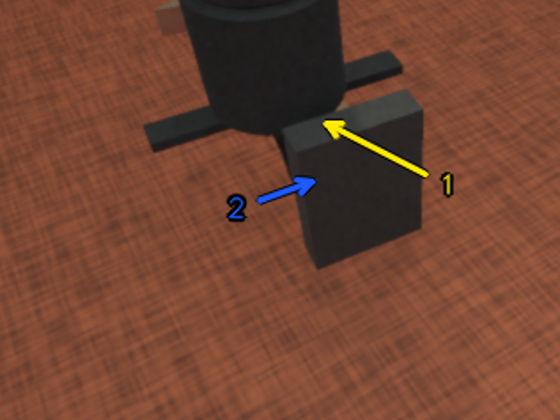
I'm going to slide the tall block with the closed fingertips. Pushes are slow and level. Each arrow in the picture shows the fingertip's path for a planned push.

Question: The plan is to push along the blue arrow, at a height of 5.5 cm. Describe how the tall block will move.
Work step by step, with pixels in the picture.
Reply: The push goes from (259, 200) to (312, 181).
In the picture, it goes mostly right.
The center of mass is at (359, 184). Projected to the push's height, it's at (357, 164).
The push's line passes through the center of mass.
Pushing right, through the center of mass, slides it with almost no turn.
Answer: It slides along with almost no turn.
